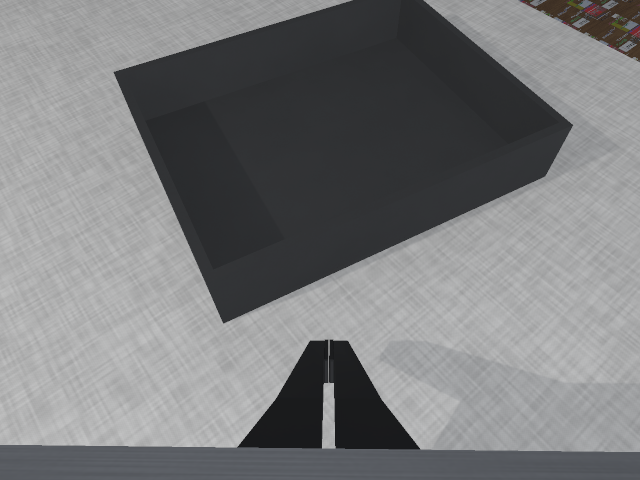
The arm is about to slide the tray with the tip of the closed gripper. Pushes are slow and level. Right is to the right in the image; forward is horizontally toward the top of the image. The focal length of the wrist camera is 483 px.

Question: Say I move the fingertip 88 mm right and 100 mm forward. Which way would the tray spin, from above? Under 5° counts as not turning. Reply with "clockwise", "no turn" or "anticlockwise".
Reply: anticlockwise
